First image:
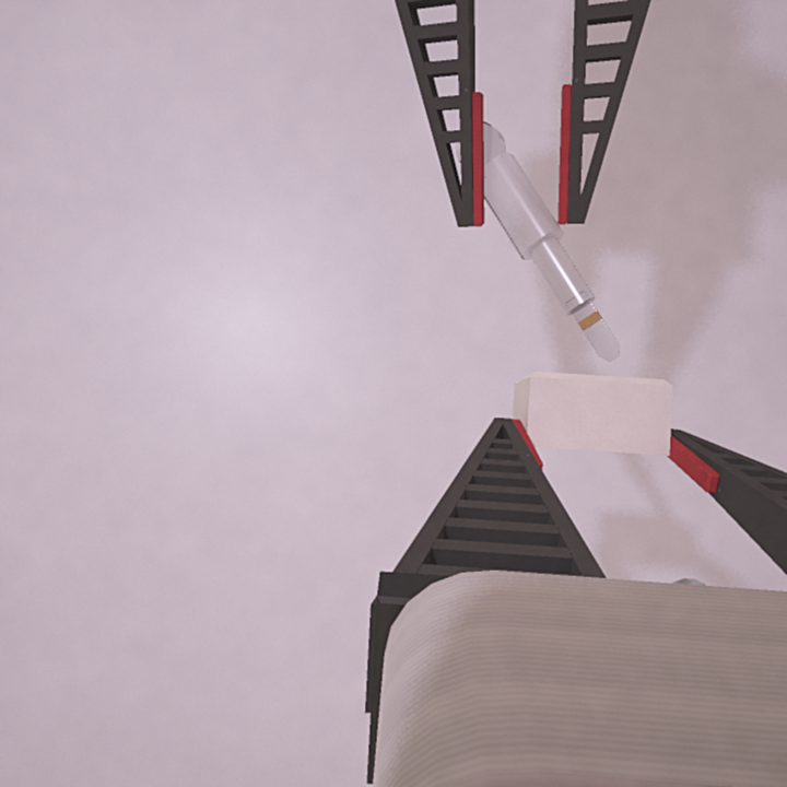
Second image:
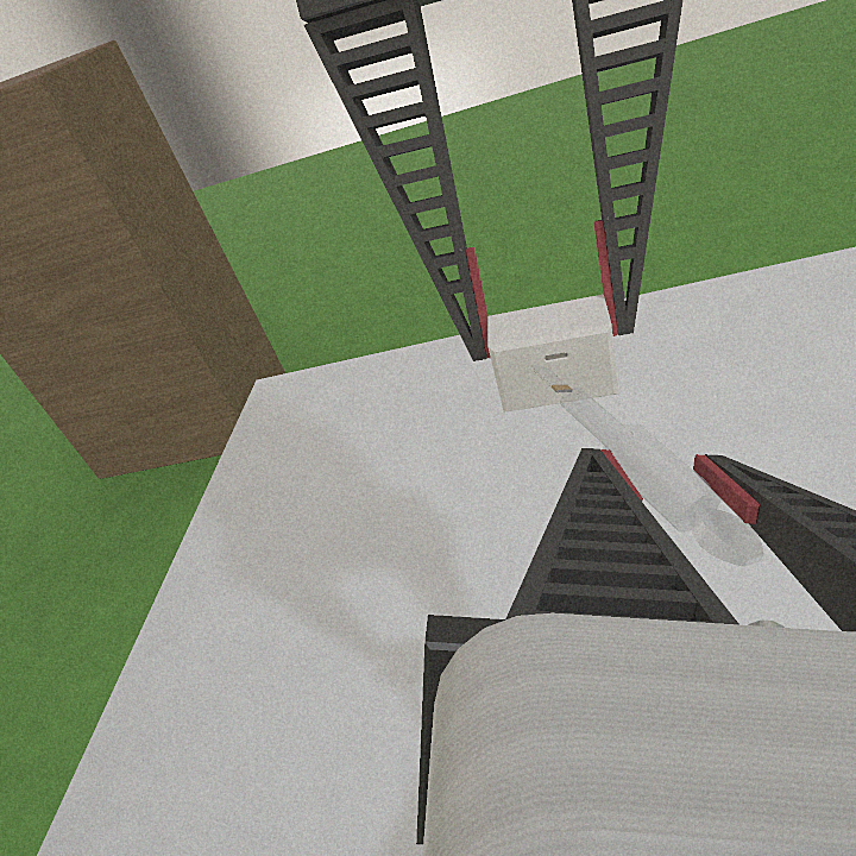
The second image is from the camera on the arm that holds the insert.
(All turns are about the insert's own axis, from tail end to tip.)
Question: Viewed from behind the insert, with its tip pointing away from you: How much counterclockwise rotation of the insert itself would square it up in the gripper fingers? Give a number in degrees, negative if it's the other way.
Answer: 19
